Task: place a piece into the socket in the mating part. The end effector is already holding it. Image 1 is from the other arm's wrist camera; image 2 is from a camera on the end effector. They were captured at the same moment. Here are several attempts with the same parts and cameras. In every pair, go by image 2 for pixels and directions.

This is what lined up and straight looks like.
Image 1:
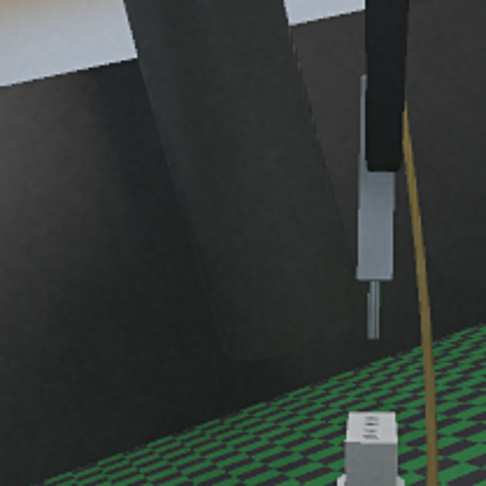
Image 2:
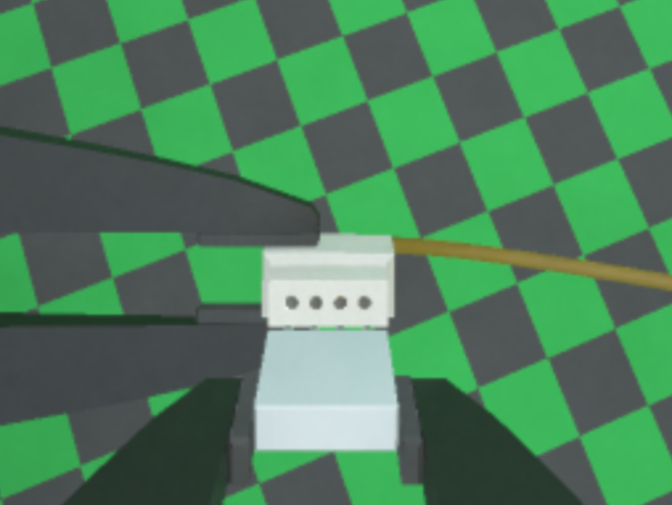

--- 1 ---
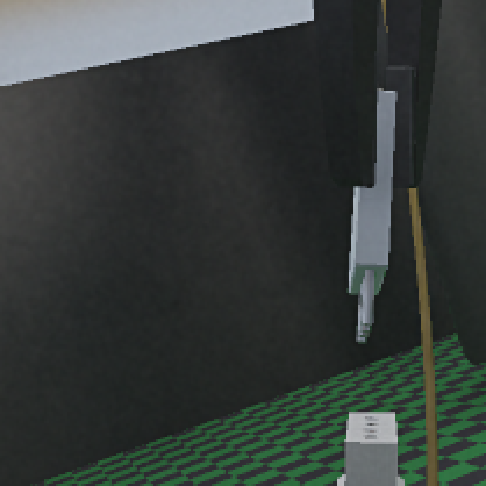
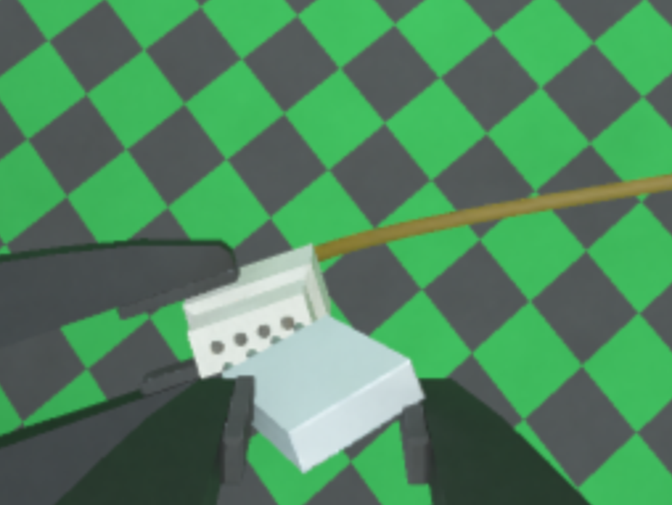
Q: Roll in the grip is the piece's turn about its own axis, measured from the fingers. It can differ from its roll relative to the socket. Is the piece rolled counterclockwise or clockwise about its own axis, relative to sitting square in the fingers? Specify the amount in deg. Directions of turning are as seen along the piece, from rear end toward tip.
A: counterclockwise, 24°

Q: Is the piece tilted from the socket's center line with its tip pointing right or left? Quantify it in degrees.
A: left, 19°

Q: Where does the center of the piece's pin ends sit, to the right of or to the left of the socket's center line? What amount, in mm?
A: right, 1.8 mm

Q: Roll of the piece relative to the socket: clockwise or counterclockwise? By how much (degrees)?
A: counterclockwise, 4°

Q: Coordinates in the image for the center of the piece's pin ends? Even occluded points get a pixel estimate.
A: [263, 347]

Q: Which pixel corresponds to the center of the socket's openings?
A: [252, 335]

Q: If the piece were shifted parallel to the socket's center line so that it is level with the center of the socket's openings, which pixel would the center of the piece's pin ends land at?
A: [268, 320]
